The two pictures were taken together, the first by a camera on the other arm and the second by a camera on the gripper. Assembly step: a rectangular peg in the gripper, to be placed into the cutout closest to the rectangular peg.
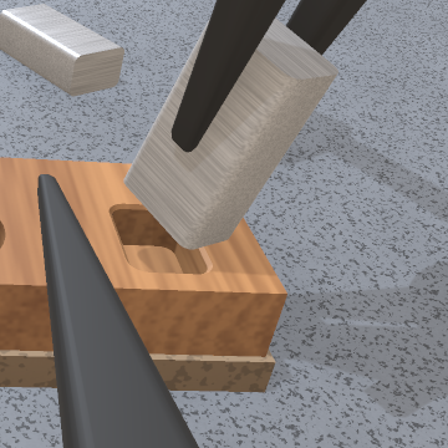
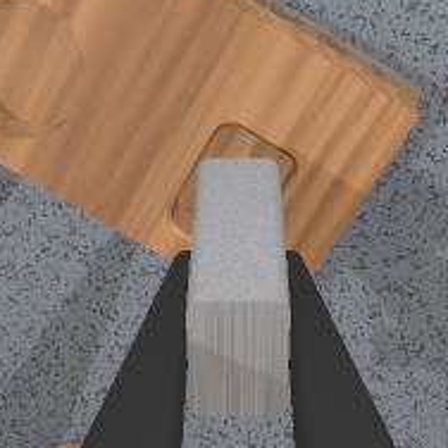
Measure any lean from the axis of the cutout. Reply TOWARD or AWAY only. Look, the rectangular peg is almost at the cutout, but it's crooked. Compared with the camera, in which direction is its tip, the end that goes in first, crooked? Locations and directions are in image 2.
TOWARD
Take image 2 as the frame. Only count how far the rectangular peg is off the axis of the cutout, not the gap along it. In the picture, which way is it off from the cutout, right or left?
right
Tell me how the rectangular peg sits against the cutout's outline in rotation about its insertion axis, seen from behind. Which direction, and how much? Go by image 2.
Counterclockwise, 29 degrees
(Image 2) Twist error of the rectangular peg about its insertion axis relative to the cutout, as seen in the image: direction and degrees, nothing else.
counterclockwise 29°
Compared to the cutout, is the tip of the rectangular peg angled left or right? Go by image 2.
Left.
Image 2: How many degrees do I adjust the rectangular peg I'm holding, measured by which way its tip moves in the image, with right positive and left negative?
8°
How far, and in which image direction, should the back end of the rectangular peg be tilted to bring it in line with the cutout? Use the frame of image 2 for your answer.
8° to the left
